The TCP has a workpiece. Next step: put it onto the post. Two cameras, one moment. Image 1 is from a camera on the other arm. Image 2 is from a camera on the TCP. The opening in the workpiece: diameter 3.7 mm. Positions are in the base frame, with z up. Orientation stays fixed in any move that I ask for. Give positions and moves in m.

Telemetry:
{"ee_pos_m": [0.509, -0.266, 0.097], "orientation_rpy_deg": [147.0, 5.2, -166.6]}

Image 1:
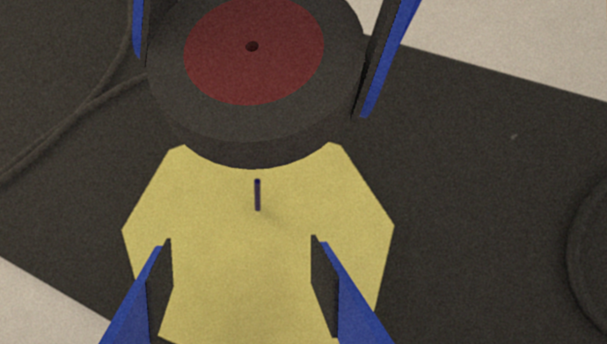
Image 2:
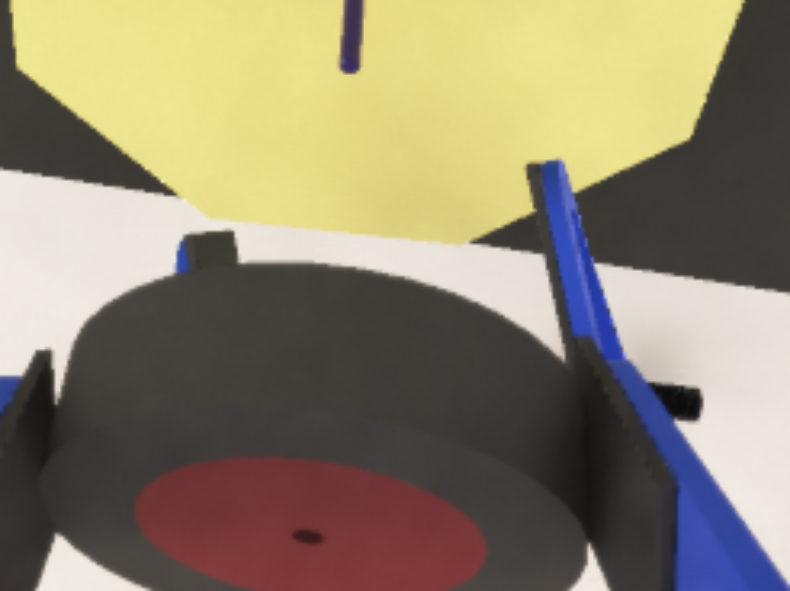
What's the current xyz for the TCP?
[0.509, -0.266, 0.097]
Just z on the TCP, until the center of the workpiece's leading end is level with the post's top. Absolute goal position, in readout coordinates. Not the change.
[0.509, -0.266, 0.039]
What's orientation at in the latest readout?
[147.0, 5.2, -166.6]
